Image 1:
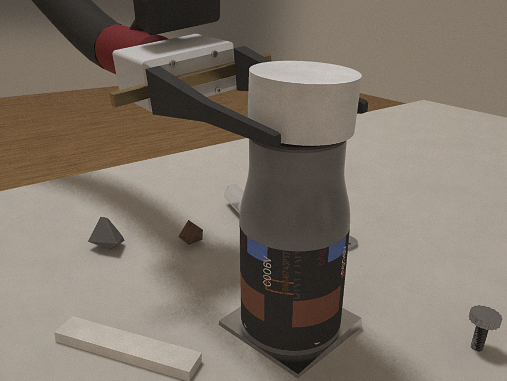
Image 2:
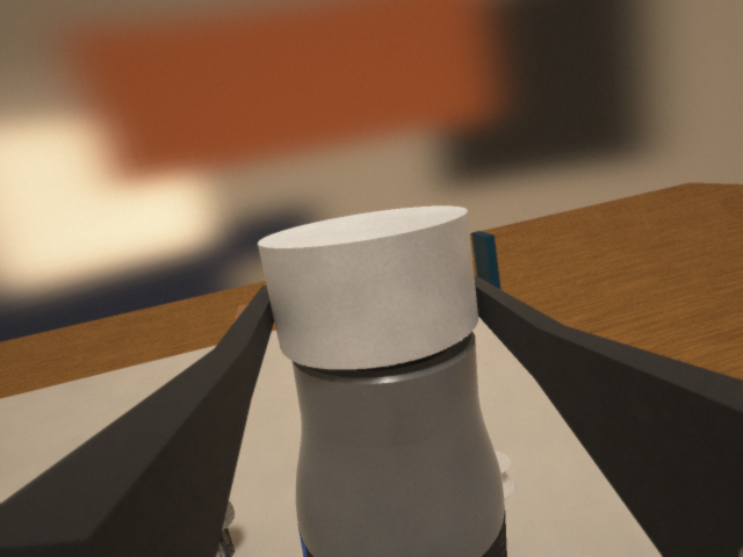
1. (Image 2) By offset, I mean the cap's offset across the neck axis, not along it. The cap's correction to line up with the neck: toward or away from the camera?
Toward
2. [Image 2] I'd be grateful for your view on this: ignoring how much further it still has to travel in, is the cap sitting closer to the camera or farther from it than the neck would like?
farther
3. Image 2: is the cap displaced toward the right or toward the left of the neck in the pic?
toward the left
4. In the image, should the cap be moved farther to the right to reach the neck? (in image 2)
Yes
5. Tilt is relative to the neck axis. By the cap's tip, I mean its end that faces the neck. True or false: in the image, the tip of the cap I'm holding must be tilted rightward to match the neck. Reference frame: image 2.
False
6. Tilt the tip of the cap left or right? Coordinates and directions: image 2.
Left
